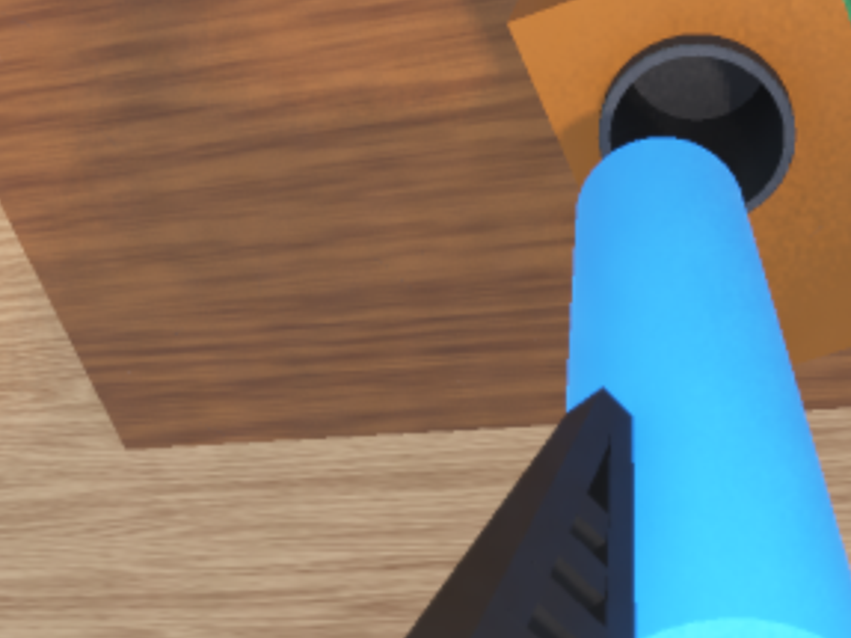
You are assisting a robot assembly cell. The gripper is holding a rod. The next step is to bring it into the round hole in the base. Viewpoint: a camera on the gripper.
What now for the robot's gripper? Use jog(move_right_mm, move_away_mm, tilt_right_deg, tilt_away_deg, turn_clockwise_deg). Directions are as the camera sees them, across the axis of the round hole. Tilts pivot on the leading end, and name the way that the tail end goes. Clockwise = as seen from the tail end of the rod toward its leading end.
jog(6.2, -0.6, -4, 4, 0)
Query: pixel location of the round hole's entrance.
x=697, y=138
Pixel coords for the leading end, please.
x=660, y=217
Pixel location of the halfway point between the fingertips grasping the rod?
x=703, y=517
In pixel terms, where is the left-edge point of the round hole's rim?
x=609, y=135
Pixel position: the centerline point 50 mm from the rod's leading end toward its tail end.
x=677, y=361
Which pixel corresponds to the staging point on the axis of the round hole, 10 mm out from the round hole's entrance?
x=697, y=159
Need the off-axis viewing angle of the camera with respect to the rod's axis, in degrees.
22.2 degrees
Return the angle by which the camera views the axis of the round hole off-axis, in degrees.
22.7 degrees
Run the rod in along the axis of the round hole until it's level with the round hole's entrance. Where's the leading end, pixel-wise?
x=665, y=140
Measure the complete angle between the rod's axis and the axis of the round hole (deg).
5.8 degrees
